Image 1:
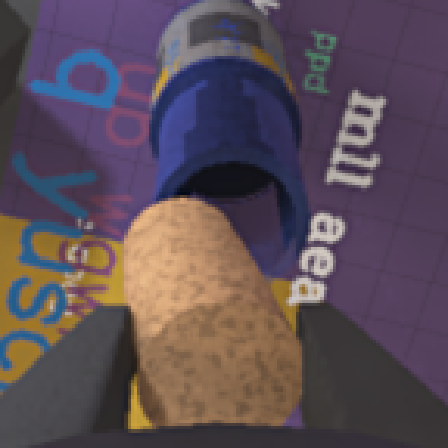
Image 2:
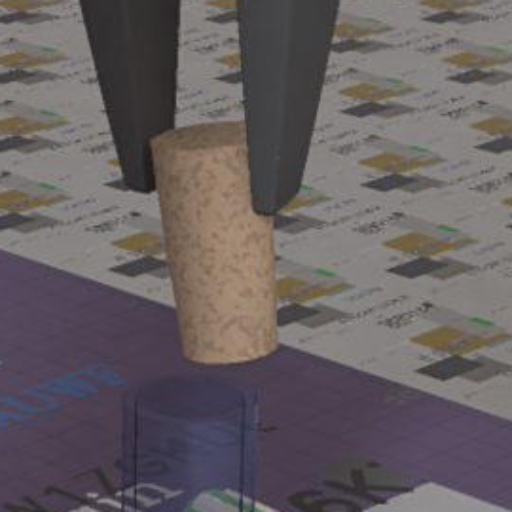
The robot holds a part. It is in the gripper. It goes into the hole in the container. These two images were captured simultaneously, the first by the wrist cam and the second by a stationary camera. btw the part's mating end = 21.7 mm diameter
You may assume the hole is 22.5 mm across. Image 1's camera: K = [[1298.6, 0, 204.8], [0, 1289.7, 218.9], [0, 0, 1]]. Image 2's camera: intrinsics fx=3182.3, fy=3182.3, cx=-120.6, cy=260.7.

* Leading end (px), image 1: (179, 251)
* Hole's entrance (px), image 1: (231, 221)
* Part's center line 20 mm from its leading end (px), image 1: (196, 302)
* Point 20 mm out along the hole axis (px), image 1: (234, 267)
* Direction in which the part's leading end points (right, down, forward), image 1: [-0.14, -0.36, 0.92]
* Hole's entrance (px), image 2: (190, 397)
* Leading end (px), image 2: (230, 348)
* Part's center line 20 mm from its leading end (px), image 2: (220, 253)
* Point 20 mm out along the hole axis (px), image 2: (191, 306)
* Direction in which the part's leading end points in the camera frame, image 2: [0.13, 0.96, 0.25]
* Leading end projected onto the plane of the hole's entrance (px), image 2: (229, 405)
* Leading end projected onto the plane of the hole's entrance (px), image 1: (180, 224)
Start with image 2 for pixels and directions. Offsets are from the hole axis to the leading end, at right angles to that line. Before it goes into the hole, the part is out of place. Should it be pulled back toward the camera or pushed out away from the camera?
Pushed out
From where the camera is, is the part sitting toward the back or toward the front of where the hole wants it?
front
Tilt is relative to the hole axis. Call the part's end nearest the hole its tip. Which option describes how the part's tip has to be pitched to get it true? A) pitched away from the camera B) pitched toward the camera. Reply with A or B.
A
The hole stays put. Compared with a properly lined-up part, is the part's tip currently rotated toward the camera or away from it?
The tip is rotated 4° toward the camera.
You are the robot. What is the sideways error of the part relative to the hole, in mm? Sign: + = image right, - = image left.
+8.0 mm
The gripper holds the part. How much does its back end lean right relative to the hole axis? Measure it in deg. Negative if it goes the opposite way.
-7
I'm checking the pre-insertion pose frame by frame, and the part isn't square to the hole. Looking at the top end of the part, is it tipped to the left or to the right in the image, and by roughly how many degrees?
To the left, about 7°
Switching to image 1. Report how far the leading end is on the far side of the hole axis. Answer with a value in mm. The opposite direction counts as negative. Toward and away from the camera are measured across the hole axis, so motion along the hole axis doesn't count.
0.3
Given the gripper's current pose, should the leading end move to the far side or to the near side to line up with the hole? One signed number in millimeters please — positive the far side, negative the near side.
-0.3
